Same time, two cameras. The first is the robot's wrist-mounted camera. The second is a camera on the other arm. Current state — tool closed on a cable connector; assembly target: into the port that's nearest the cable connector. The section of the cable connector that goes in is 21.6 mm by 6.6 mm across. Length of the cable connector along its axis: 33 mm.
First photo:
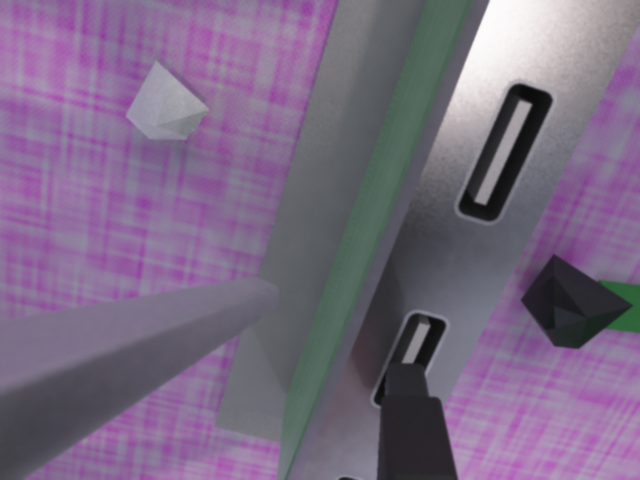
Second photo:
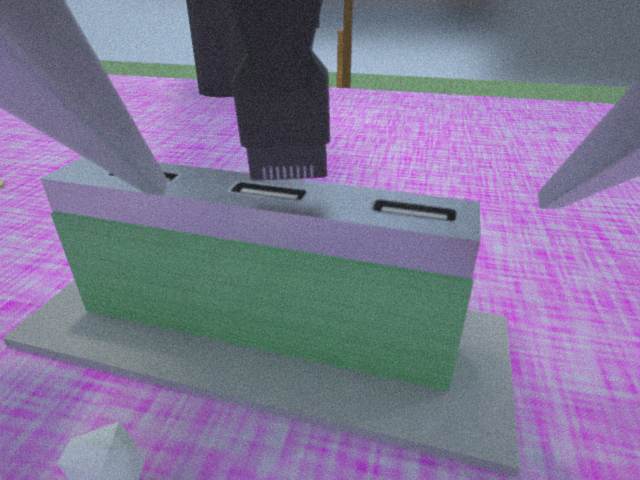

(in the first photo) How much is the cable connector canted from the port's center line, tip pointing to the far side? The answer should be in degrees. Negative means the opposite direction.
3
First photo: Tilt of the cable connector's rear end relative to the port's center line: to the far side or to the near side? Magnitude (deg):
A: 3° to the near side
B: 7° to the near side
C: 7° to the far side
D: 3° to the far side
A
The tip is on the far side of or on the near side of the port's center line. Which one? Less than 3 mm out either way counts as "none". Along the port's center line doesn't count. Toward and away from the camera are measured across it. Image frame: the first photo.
far side
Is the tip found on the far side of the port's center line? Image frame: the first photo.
yes
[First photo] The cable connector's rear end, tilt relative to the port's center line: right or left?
left
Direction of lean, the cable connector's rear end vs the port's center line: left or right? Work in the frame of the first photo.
left
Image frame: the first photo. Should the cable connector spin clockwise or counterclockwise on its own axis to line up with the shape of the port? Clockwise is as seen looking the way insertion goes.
clockwise
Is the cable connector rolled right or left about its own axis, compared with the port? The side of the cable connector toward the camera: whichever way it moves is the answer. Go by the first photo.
left
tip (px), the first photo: (402, 411)
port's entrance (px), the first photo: (408, 363)
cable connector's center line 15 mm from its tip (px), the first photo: (409, 473)
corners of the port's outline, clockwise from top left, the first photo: (411, 310), (449, 321), (405, 412), (371, 403)
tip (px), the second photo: (289, 174)
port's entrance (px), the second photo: (268, 191)
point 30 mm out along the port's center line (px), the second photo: (261, 85)
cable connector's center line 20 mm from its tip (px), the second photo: (283, 103)
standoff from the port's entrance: 5.9 mm
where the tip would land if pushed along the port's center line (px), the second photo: (289, 193)
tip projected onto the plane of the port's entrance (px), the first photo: (398, 390)
